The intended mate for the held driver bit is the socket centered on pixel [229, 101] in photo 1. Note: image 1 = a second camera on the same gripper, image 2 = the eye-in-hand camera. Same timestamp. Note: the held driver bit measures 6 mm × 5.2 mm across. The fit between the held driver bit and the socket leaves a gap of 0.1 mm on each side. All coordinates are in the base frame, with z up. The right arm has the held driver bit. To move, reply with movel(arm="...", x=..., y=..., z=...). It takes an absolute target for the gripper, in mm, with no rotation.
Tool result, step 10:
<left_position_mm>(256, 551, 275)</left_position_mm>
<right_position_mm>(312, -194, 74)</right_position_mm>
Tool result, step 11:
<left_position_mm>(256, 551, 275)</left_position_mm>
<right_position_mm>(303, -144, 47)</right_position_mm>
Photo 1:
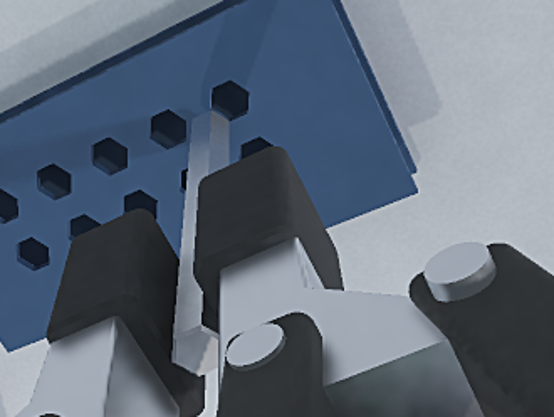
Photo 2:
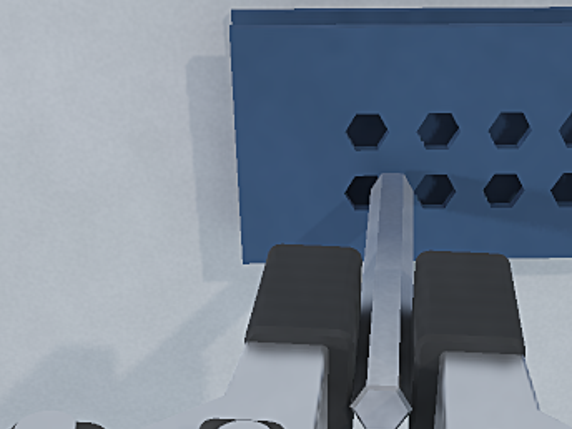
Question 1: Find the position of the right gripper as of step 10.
(312, -194, 74)
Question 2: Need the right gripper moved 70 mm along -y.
movel(arm="right", x=303, y=-214, z=47)
